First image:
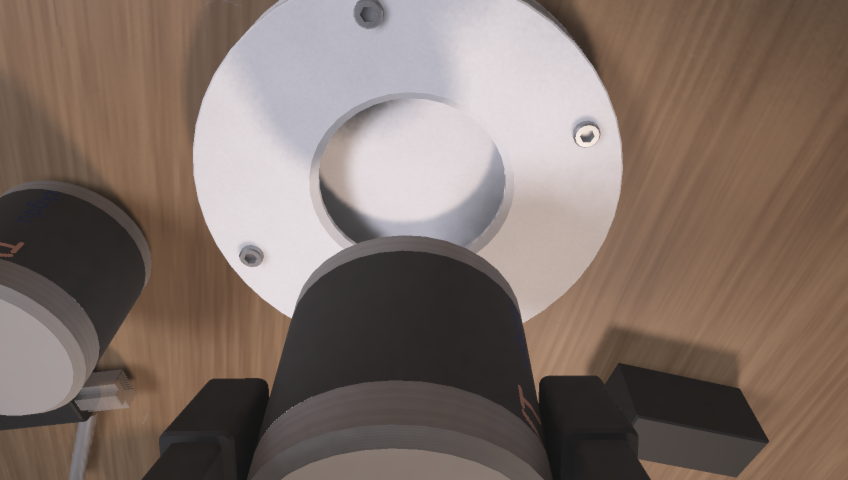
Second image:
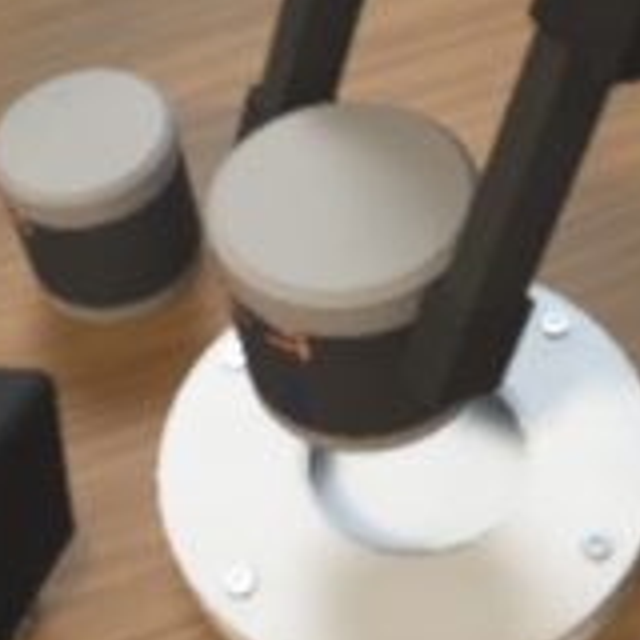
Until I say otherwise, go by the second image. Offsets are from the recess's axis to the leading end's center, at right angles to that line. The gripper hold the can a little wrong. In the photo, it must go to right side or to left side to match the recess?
Right side
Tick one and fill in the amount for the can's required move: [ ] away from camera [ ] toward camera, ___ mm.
Away from camera, 3.6 mm
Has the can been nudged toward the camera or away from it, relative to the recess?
Toward it
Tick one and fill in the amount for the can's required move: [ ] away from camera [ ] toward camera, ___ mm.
Away from camera, 3.6 mm
